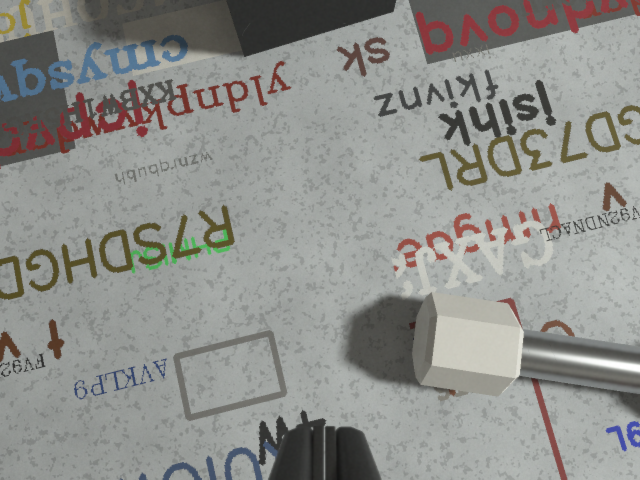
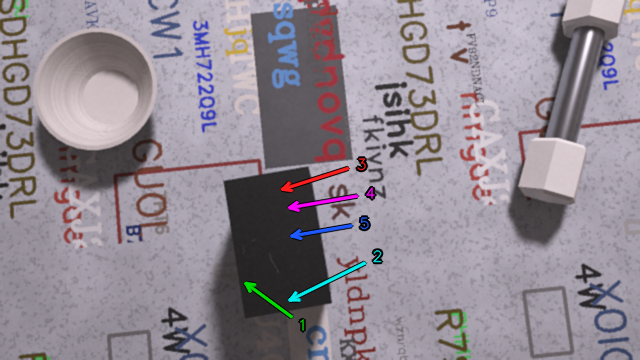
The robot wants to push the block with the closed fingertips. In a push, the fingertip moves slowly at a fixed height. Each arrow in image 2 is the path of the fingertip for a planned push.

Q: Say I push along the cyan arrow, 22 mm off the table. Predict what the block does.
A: It slides, and turns clockwise by about 30° (seen from above).
